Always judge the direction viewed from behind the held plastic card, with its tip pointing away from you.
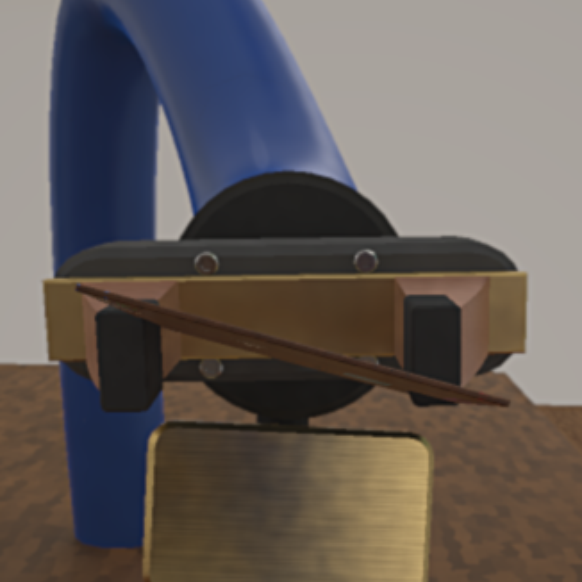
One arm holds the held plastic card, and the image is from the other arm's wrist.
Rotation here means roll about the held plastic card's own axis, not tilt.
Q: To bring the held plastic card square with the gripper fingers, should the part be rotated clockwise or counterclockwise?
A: clockwise

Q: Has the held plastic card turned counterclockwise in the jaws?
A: yes
